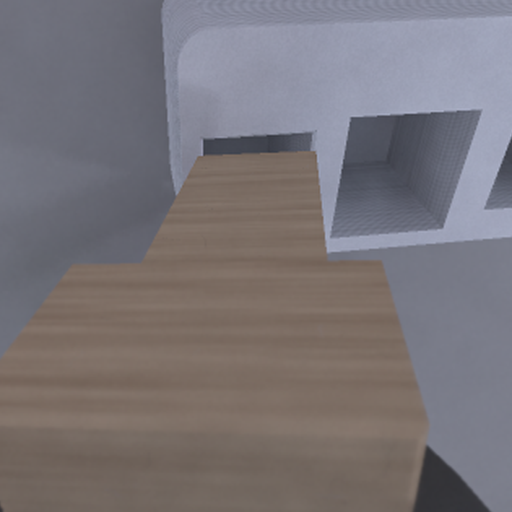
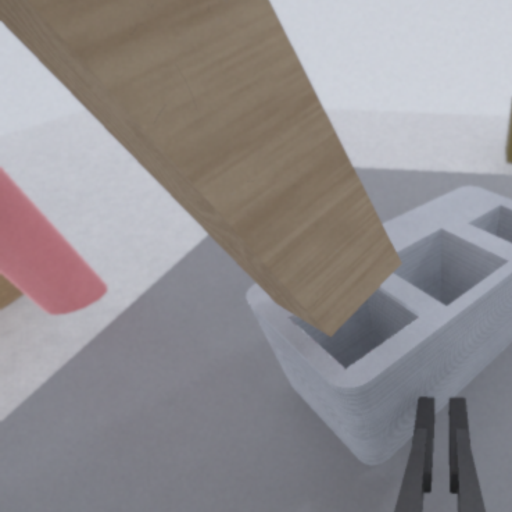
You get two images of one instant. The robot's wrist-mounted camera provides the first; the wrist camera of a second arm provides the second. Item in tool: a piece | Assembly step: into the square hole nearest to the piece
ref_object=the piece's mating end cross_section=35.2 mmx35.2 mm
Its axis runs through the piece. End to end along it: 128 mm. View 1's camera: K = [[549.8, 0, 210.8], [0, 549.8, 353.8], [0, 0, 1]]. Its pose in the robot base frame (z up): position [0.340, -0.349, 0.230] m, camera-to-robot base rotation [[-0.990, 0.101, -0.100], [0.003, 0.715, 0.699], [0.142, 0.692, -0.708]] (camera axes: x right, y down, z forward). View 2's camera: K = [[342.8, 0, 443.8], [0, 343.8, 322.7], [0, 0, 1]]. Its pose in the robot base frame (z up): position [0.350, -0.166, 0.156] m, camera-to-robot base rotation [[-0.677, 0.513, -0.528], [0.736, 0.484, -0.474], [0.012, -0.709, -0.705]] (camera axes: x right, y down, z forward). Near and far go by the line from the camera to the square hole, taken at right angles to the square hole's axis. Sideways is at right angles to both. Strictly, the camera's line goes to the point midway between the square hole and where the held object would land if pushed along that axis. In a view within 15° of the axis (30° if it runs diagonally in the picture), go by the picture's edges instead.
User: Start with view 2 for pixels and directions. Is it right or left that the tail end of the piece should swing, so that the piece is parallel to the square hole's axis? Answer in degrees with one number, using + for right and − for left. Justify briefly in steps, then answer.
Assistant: Tip at (337, 284)
50 mm back along its center line: (236, 145)
If it were straight, that would be at (297, 130)
The difference has a component of 64.9 px left
At about 4.2 px/mm, that's 64.9 / 4.2 = 15.5 mm
Its tail end leans asin(15.5 / 50) = 18° that way, so its tip points right
Answer: 18
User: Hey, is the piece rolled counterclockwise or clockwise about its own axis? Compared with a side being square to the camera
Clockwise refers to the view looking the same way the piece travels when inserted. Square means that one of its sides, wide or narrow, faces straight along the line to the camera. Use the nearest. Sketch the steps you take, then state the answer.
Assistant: Across its tip, its midline runs from (301, 319) to (370, 252)
Square to the camera, that would run from (295, 312) to (378, 257)
So it's rolled about 18° counterclockwise
Answer: Counterclockwise
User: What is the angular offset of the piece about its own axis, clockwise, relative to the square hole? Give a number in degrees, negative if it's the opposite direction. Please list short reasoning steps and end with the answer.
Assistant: Across its tip, its midline runs from (301, 319) to (370, 252)
Matched to the square hole, that would run from (299, 317) to (372, 253)
So it's rolled about 4° counterclockwise
Answer: -4
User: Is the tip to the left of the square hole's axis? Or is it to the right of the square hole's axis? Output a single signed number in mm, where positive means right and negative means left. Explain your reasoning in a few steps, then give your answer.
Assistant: Tip at (337, 284), square hole at (355, 316)
Gap along the axis ≈ 17.1 mm
Pushed straight in, it lands at (346, 318)
Its miss has a component of 9.0 px left
Scale that way ≈ 2.6 px/mm
Offset = 9.0 / 2.6 = 3.5 mm
Answer: -3.5
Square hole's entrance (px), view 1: (256, 189)
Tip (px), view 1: (257, 210)
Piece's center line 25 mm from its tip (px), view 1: (252, 242)
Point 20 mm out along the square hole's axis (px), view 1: (268, 219)
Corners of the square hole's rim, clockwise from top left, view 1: (203, 140), (313, 133), (301, 230), (204, 238)
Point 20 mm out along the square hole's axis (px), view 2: (345, 276)
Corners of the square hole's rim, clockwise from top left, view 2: (290, 317), (363, 277), (419, 315), (345, 367)
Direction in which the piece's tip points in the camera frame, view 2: [0.29, 0.62, 0.73]
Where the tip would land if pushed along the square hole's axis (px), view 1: (247, 184)
